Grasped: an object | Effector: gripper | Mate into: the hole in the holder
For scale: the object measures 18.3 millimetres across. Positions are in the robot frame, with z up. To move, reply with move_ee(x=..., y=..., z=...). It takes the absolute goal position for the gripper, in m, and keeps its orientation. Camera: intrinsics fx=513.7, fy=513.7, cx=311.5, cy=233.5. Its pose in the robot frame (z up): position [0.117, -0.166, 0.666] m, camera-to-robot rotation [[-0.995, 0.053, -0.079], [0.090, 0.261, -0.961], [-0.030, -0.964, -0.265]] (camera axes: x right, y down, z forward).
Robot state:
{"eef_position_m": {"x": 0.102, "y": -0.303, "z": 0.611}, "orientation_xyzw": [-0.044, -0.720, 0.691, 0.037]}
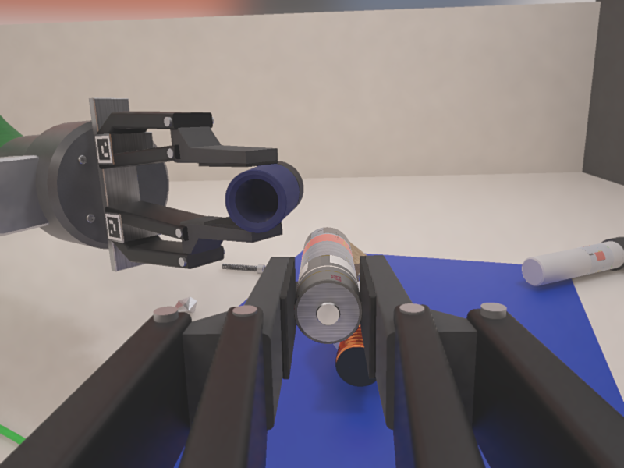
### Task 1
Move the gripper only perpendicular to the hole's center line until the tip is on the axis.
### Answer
move_ee(x=0.133, y=-0.311, z=0.627)
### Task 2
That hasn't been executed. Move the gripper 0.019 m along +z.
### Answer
move_ee(x=0.102, y=-0.303, z=0.630)
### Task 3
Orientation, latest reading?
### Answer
[-0.044, -0.720, 0.691, 0.037]
